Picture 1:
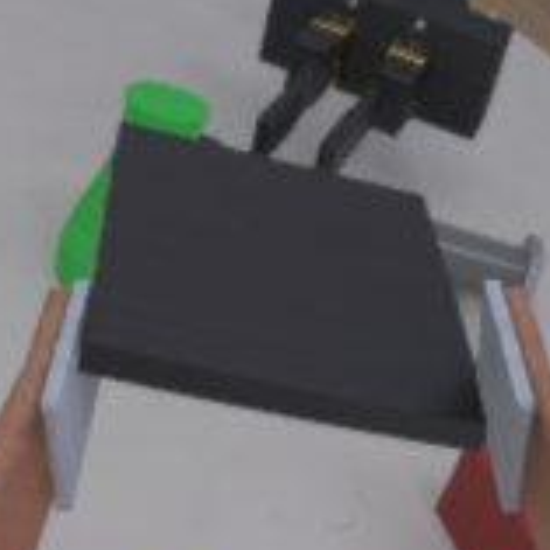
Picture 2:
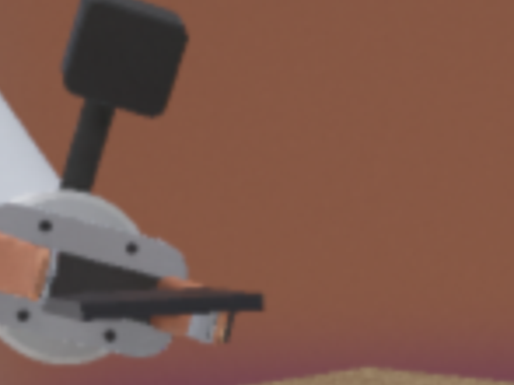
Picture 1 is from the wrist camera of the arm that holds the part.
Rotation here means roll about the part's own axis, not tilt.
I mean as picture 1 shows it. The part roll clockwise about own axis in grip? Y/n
yes
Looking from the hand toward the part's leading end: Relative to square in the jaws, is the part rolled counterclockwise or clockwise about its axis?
clockwise
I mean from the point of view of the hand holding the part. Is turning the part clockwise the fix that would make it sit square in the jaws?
no
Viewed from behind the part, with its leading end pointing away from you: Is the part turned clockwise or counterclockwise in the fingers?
clockwise
